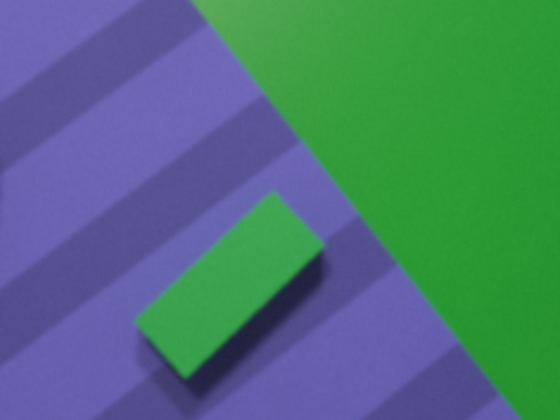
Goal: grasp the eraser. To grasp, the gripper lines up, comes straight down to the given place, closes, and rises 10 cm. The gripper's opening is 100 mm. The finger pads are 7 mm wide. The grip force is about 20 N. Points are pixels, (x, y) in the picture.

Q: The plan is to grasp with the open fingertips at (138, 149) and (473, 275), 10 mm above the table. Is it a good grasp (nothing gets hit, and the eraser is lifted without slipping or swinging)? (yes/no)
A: no
